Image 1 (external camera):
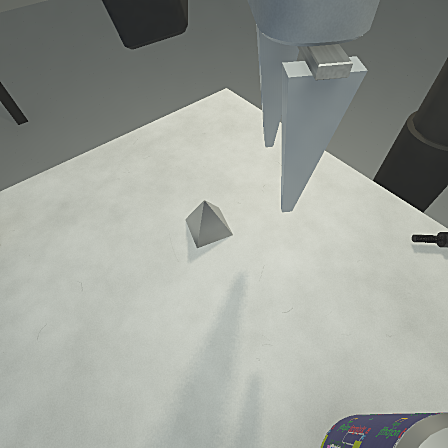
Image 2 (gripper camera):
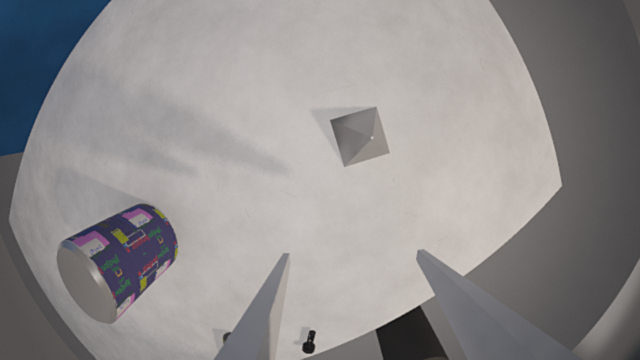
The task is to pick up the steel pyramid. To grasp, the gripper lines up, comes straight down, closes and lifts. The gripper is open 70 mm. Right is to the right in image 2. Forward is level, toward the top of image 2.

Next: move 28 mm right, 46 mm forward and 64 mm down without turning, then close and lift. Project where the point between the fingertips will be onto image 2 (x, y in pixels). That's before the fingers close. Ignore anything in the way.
(382, 159)

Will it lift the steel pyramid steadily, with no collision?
No.
